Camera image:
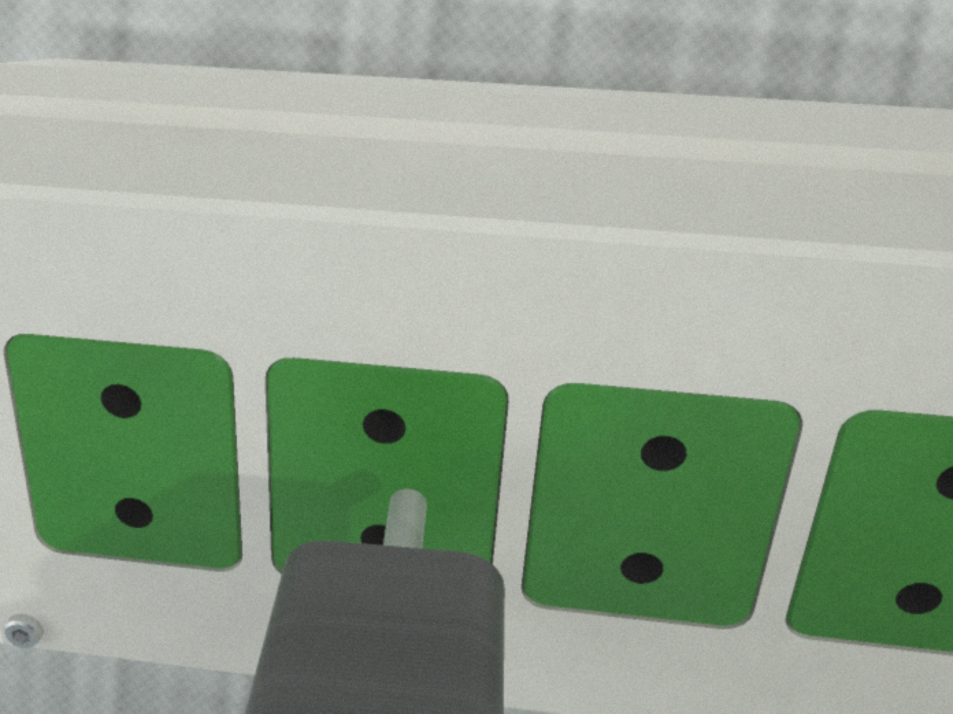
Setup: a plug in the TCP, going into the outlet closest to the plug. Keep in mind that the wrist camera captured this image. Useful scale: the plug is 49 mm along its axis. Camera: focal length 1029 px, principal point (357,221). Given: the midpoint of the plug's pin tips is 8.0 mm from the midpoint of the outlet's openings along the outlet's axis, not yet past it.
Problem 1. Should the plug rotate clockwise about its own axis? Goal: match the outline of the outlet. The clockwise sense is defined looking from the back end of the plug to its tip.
Yes

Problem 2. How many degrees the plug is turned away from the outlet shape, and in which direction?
2° counterclockwise

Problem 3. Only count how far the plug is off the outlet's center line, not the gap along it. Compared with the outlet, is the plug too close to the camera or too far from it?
Too far

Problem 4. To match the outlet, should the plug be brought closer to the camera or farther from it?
Closer
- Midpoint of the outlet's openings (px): (382,485)
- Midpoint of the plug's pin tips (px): (408,559)
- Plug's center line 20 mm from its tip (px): (391,697)
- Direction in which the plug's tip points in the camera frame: [0.14, -0.45, 0.88]
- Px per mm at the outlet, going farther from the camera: 5.9
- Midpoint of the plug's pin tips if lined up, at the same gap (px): (374,529)
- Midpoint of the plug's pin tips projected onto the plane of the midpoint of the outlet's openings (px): (414,513)
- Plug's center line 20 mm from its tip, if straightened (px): (391,697)
